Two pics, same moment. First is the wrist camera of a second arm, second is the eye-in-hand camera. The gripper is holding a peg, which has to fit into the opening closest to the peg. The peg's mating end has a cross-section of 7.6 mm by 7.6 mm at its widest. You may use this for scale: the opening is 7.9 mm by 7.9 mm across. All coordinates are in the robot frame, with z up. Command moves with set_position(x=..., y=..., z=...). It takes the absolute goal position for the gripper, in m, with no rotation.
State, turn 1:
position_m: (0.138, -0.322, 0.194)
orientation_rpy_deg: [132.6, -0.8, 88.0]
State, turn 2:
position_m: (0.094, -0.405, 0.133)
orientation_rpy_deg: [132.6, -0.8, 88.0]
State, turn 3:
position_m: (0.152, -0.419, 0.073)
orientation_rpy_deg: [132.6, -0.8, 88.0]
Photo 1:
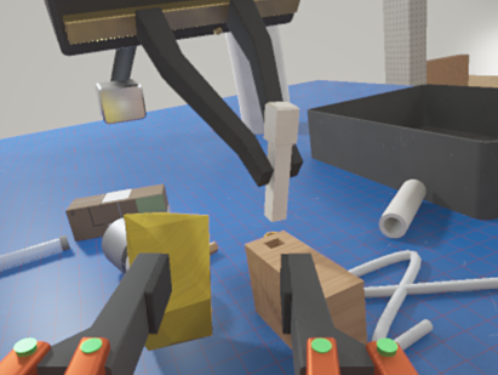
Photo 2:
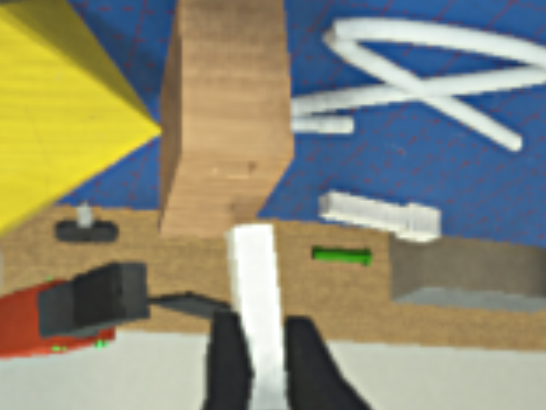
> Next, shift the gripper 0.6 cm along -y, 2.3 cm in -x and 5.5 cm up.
set_position(x=0.129, y=-0.425, z=0.128)
